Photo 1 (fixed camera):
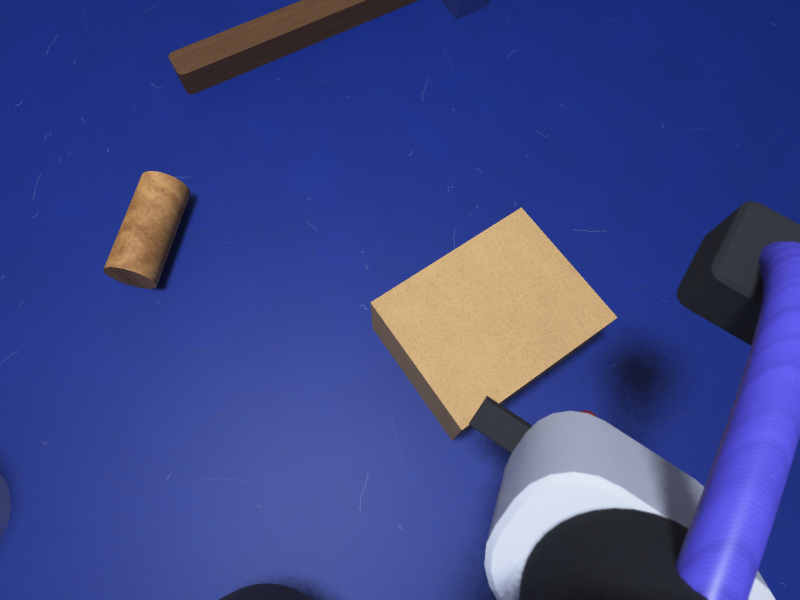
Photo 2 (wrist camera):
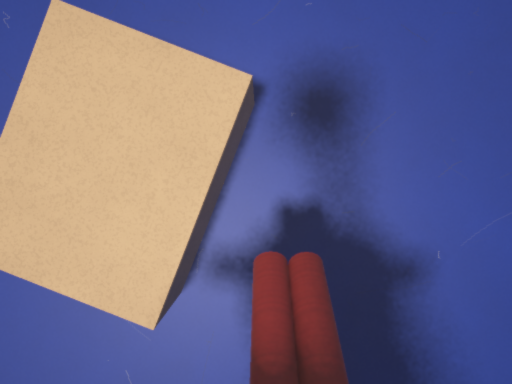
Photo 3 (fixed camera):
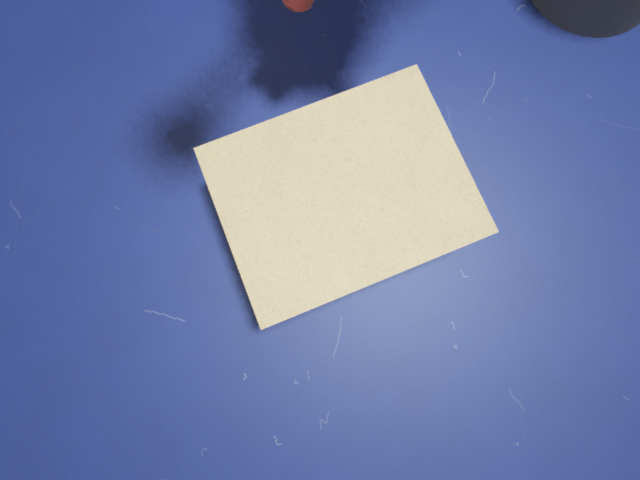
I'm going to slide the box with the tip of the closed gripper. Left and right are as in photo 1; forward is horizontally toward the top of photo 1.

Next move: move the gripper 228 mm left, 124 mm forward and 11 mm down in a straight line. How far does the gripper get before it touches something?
All the way
